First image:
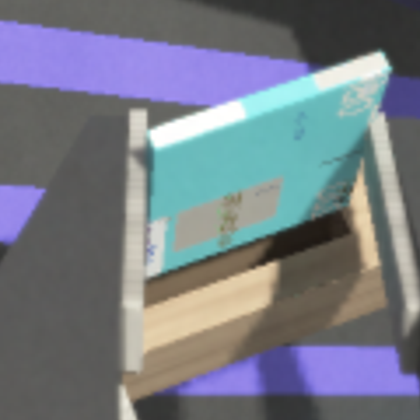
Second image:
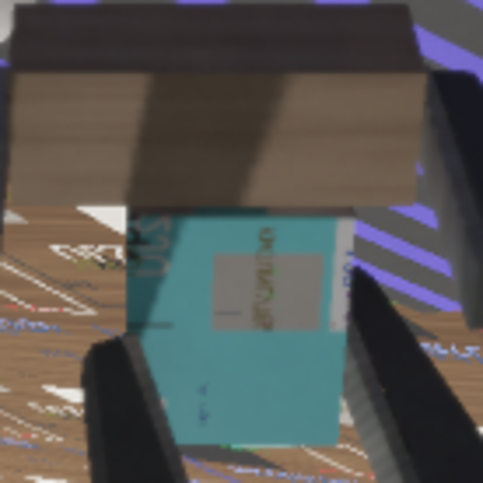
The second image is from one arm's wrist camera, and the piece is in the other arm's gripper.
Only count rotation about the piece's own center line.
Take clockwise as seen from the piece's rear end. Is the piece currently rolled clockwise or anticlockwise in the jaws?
anticlockwise
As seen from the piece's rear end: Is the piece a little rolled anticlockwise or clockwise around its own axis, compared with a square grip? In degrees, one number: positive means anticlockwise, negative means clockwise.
22
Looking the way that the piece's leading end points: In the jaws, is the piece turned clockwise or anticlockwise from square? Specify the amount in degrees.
22° anticlockwise
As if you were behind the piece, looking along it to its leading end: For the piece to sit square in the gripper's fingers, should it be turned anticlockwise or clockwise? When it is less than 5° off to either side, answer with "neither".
clockwise
